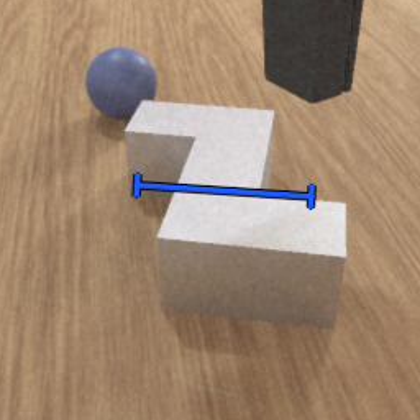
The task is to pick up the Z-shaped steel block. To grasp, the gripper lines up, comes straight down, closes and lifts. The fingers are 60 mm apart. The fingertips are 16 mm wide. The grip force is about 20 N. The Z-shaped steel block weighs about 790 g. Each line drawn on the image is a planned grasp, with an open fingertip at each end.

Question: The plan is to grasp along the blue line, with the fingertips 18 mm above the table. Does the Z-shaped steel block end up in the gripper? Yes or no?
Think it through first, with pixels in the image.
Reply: Open fingertips: [137, 185] and [311, 196]
Way in: clear.
The fingers overlap it by 10 mm from their tips.
Width at the pads: 26 mm
Once gripped, the pads press on it head-on.
Weight: about 790 g
Center of mass: [224, 198], 2 mm horizontally from the middle of where it's gripped
The pads can hold that.
Answer: Yes
